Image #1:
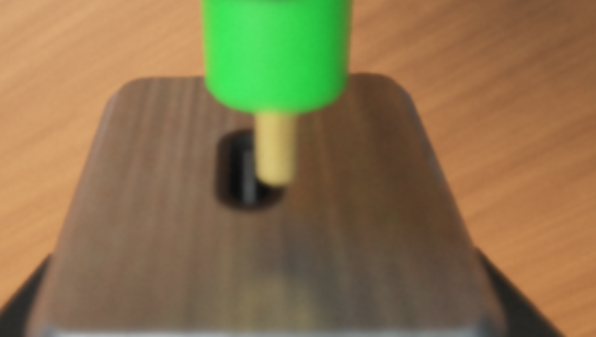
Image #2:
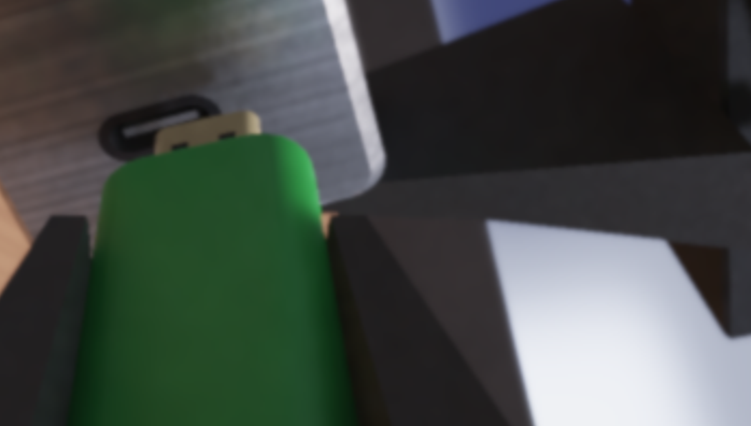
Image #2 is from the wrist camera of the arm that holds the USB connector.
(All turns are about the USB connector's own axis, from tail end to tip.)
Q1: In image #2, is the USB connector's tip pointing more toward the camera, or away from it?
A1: Away

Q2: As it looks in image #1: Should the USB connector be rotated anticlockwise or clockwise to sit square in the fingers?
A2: Clockwise

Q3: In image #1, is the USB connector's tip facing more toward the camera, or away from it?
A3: Away
